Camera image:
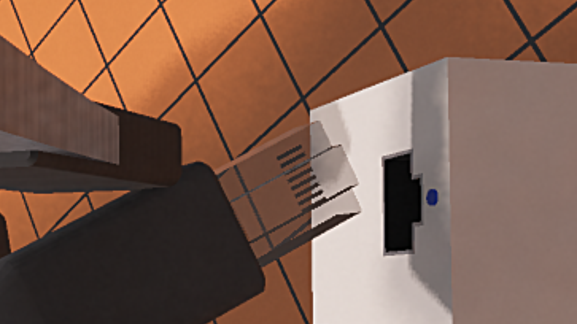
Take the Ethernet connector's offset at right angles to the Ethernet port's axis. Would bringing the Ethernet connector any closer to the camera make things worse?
Yes

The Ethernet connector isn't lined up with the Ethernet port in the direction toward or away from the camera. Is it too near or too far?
Too near

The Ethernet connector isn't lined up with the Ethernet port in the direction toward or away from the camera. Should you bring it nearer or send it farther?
Farther

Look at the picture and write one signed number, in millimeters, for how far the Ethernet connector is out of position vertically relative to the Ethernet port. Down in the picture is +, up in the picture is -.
-4.1 mm

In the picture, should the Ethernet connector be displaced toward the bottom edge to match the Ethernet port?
Yes

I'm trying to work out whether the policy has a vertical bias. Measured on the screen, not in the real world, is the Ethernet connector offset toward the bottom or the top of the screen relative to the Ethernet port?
Top

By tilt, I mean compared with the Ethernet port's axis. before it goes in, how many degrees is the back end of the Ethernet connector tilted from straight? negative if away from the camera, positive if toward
+2.9°

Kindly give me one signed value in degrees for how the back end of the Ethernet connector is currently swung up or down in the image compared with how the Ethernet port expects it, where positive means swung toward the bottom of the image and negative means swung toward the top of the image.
+27.2°

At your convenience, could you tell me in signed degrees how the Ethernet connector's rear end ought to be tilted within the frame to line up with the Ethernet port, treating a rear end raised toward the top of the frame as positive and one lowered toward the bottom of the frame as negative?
+27.2°
